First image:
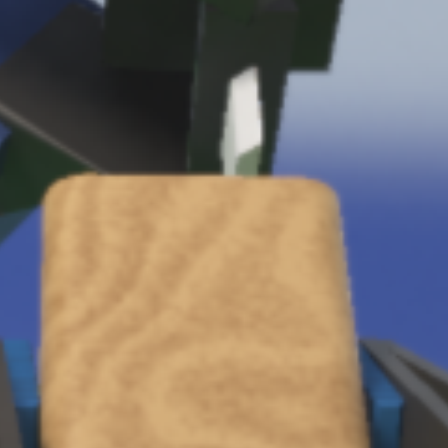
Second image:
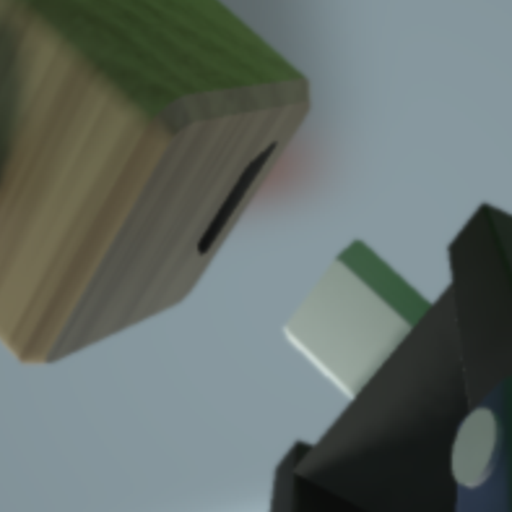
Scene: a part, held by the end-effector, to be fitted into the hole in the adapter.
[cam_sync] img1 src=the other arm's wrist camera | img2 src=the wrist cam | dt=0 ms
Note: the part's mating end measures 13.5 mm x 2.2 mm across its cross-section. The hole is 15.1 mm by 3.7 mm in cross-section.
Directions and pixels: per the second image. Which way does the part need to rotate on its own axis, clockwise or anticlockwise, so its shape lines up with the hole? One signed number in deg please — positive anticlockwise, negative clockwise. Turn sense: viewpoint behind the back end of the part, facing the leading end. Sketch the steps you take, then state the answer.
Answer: Across its leading end, its midline runs from (281, 334) to (350, 242)
Matched to the hole, that would run from (281, 334) to (350, 242)
So it's rolled about 0°
Answer: 0
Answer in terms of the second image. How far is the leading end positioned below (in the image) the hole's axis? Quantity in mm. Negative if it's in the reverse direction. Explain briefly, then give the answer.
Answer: Leading end at (314, 289), hole at (231, 202)
Gap along the axis ≈ 11.8 mm
Pushed straight in, it lands at (227, 208)
Its miss has a component of 7.3 px toward the bottom of the picture
Scale that way ≈ 10.29 px/mm
Offset = 7.3 / 10.29 = 0.7 mm
Answer: 0.7
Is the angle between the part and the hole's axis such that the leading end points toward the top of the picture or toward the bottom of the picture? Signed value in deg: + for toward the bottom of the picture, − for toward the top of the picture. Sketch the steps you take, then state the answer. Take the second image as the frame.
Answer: Leading end at (314, 289)
10 mm back along its center line: (391, 361)
If it were straight, that would be at (391, 361)
The difference has a component of 0.1 px toward the bottom of the picture
At about 10.74 px/mm, that's 0.1 / 10.74 = 0.0 mm
Its back end leans asin(0.0 / 10) = 0° that way
Answer: 0
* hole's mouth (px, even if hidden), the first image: (252, 290)
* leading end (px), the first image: (243, 189)
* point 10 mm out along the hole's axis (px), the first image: (245, 208)
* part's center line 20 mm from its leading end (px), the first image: (231, 44)
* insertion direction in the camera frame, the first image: [-0.05, 0.77, -0.64]
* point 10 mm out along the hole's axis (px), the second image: (305, 271)
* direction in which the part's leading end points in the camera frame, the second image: [-0.73, -0.67, 0.17]
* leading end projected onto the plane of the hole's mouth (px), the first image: (251, 285)
